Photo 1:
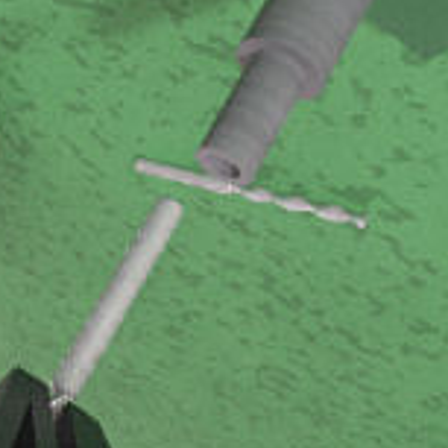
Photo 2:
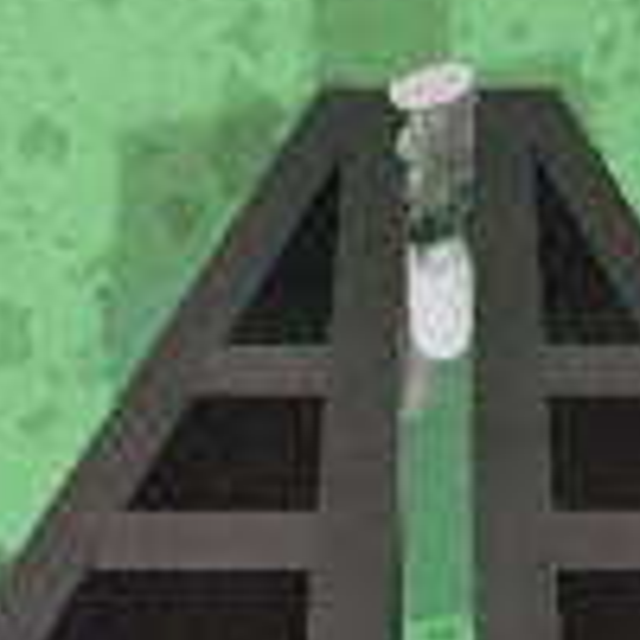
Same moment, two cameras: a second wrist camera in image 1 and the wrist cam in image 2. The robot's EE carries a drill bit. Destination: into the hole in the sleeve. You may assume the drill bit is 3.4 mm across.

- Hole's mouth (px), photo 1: (223, 167)
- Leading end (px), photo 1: (171, 203)
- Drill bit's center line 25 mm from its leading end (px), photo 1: (60, 395)
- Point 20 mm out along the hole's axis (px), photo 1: (143, 307)
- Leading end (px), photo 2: (441, 330)
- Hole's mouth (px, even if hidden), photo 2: (350, 271)
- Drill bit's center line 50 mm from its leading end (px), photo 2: (434, 118)
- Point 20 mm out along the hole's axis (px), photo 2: (336, 202)
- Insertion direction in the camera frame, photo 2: [0.00, 0.31, 0.95]
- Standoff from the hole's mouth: 10 mm
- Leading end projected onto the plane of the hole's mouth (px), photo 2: (442, 358)
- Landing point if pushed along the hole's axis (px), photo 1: (214, 129)
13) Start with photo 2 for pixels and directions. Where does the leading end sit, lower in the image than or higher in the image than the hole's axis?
Lower
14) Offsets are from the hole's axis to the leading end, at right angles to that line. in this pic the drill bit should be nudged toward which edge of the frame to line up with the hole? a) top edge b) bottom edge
a
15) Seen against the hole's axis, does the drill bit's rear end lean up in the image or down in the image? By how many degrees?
0.0 degrees
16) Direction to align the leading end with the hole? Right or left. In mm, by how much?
Left, 6 mm
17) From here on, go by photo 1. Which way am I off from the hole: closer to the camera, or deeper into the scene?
Closer to the camera.
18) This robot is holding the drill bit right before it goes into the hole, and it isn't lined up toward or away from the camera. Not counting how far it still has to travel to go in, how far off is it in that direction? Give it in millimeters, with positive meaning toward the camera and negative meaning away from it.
+8 mm
